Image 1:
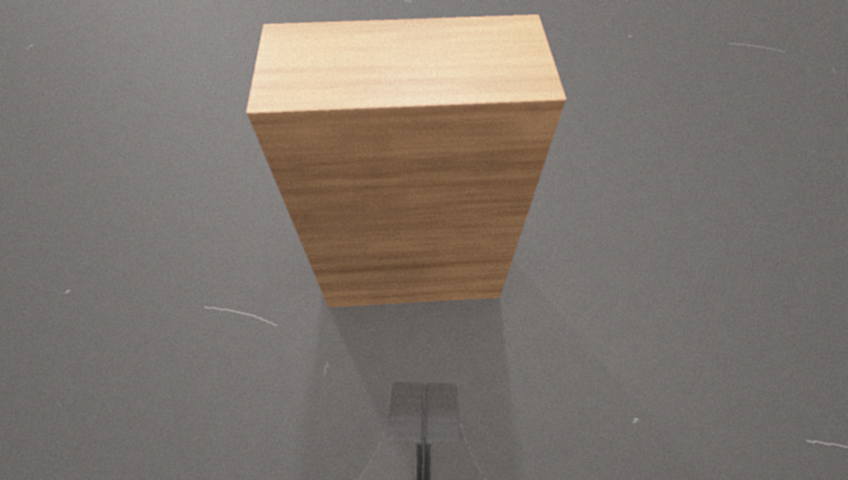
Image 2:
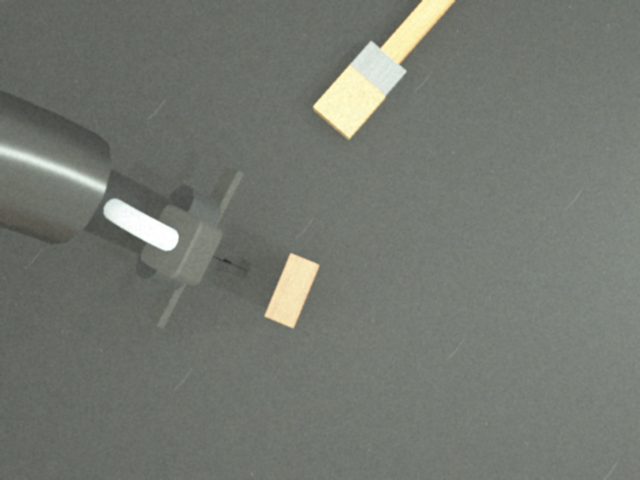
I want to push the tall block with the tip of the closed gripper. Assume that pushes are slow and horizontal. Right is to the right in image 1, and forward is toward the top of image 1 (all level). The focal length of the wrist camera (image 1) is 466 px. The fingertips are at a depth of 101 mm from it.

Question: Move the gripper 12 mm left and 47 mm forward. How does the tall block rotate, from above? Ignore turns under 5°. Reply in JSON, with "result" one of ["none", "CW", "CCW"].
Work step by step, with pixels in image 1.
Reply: The push goes from (424, 407) to (381, 225).
In image 1, it goes mostly up.
The center of mass is at (410, 193). Projected to the push's height, it's at (411, 240).
The push's line passes left of the center of mass.
Pushing up, left of the center of mass, turns it clockwise.
Answer: {"result": "CW"}

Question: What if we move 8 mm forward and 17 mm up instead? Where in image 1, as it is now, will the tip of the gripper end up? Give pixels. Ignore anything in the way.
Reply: (424, 346)
